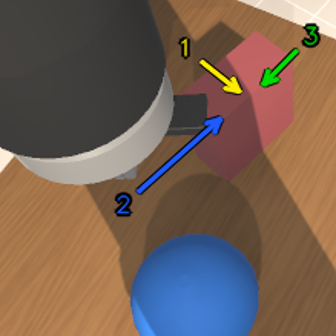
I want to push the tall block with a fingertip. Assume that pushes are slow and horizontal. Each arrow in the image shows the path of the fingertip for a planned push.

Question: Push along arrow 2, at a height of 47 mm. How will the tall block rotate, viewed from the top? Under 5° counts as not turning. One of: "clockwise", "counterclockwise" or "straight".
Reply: straight
